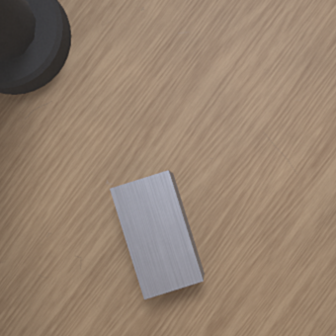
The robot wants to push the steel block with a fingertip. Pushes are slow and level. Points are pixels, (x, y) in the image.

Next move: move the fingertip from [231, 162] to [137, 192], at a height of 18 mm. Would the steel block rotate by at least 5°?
Yes.
